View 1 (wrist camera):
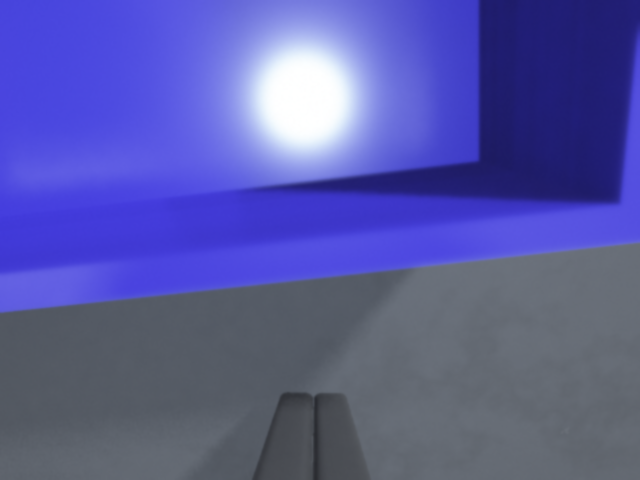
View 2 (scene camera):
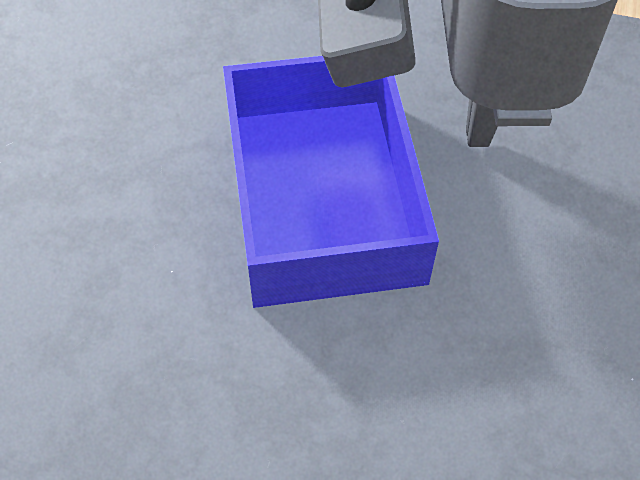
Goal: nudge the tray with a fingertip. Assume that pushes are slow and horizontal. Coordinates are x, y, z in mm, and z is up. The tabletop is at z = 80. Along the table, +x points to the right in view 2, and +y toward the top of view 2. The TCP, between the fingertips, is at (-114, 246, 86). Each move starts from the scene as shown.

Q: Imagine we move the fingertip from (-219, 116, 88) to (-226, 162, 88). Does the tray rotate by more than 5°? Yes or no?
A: Yes

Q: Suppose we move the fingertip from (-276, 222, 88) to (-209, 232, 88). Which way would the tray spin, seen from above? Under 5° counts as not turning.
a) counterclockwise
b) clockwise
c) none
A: b

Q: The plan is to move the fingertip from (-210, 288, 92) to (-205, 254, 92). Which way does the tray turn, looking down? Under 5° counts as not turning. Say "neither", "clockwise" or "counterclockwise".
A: neither

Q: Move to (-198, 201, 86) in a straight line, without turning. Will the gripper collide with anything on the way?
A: Yes

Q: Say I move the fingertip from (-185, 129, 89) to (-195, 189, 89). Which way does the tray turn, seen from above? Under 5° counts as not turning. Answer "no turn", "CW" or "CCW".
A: no turn

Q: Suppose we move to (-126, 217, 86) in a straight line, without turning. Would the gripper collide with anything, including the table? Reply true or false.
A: false

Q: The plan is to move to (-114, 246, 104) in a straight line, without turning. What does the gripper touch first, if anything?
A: Nothing

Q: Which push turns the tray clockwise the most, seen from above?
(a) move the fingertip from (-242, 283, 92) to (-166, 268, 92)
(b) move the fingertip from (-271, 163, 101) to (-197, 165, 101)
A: (a)
